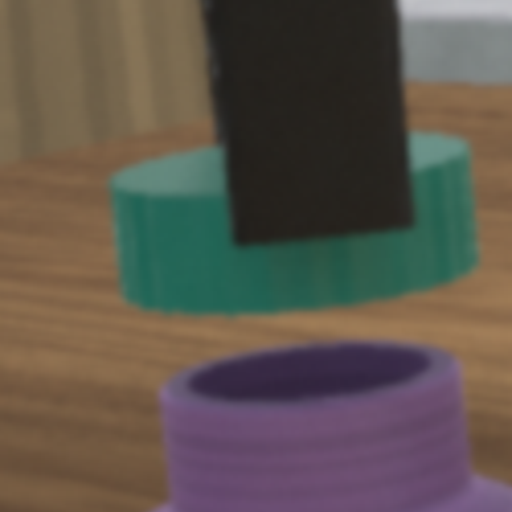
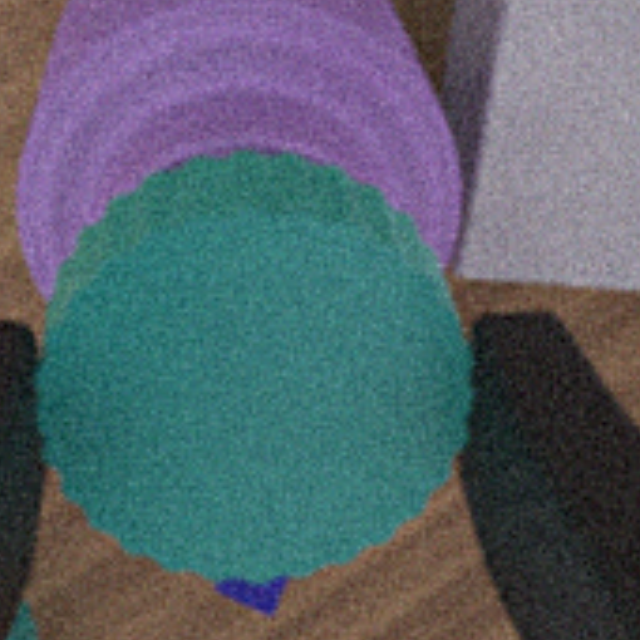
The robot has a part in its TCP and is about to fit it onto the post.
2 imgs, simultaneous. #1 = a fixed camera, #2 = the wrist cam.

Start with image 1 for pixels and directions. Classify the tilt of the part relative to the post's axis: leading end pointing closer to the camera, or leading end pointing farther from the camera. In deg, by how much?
0 deg
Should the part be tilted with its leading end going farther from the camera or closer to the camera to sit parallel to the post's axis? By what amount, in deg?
0 deg
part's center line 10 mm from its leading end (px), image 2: [253, 391]
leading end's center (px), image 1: [300, 278]
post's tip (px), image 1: [309, 372]
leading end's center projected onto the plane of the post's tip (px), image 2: [245, 289]
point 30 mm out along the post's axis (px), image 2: [258, 442]
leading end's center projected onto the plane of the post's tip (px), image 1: [309, 372]
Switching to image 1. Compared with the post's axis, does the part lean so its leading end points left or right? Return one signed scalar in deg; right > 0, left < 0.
0
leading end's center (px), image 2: [249, 339]
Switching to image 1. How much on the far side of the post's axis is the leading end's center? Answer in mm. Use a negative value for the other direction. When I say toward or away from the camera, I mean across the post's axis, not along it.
0
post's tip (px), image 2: [246, 288]
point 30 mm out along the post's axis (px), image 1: [283, 115]
